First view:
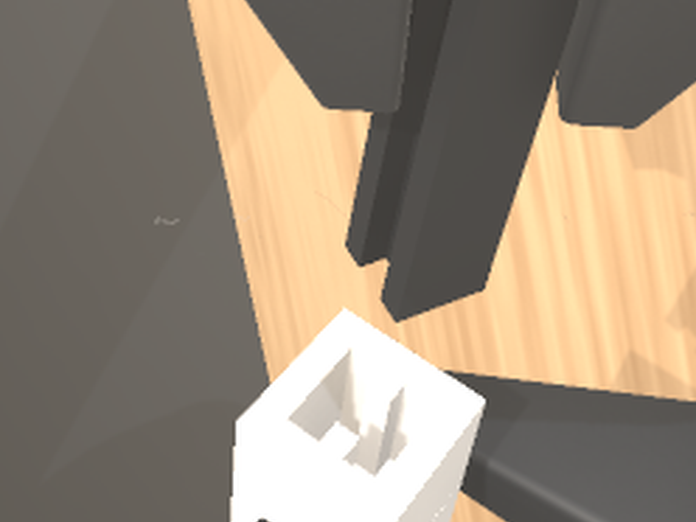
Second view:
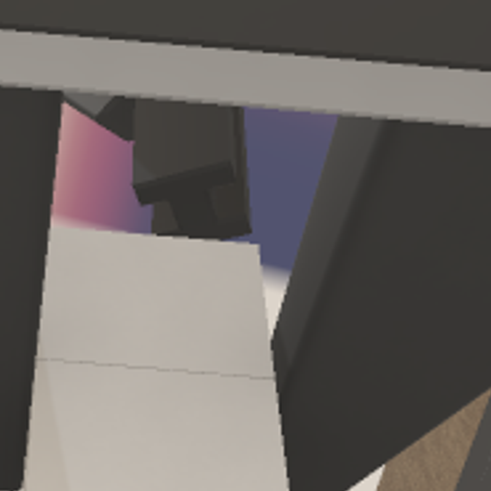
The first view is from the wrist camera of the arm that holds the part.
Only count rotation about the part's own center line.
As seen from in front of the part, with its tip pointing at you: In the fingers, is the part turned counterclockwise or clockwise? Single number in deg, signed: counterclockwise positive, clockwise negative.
-31
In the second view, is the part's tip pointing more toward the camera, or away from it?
Toward
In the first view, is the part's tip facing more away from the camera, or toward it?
Away
